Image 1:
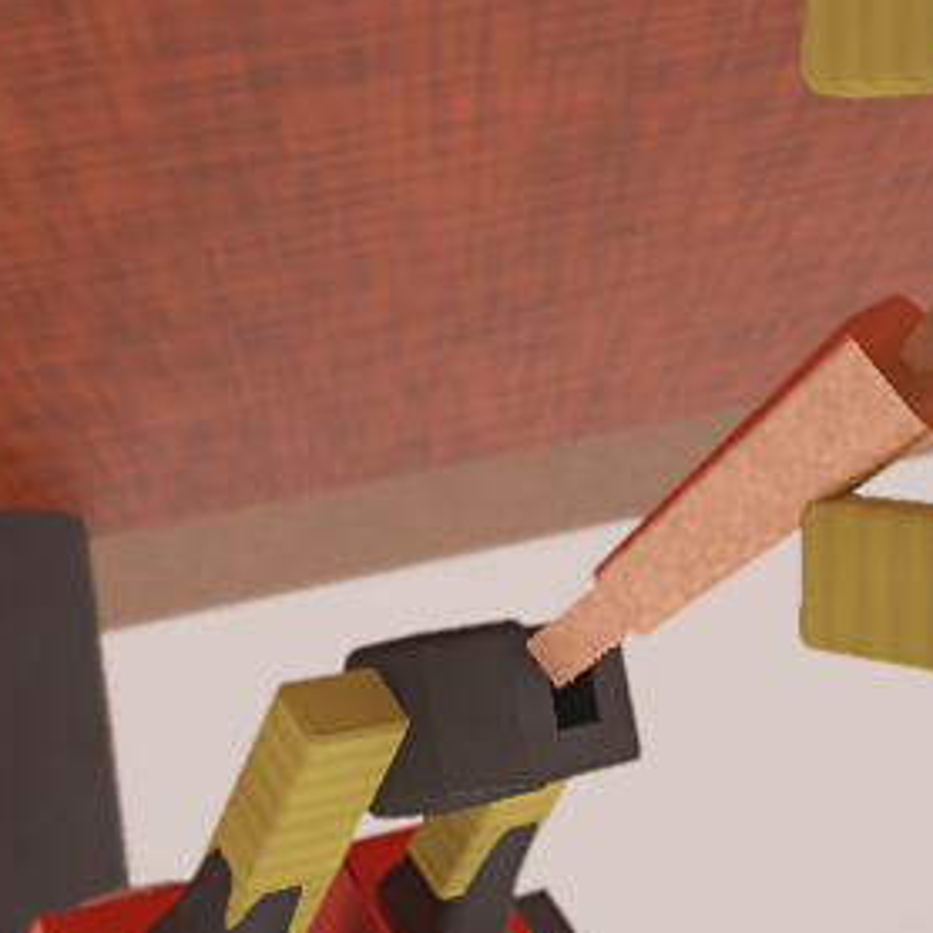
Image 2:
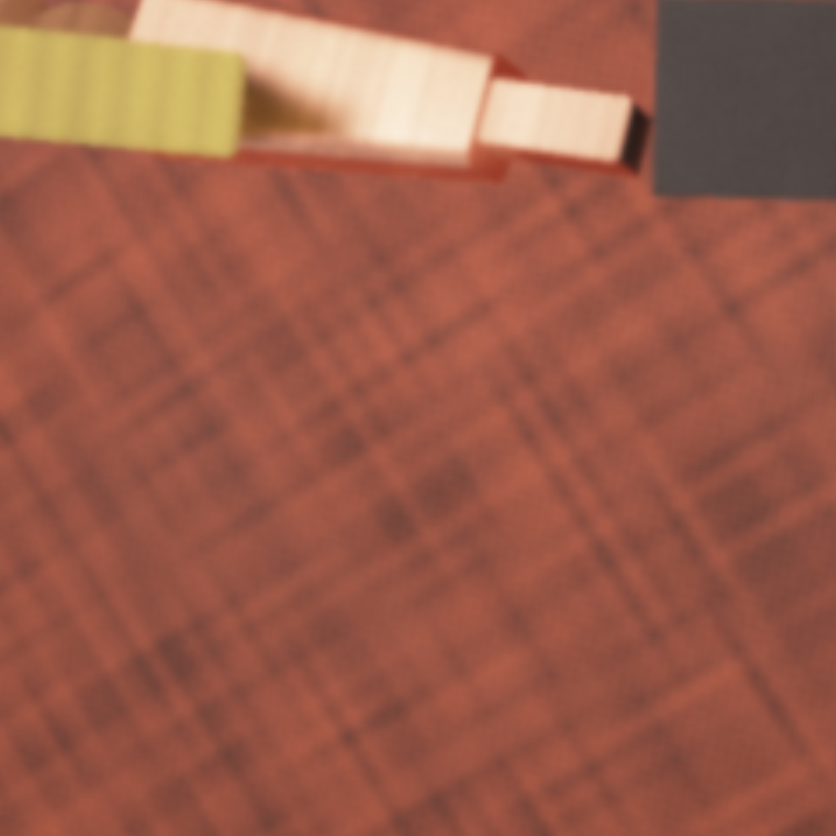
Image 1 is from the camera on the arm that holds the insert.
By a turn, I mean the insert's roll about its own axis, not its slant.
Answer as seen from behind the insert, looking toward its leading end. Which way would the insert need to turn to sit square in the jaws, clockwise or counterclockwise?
Clockwise
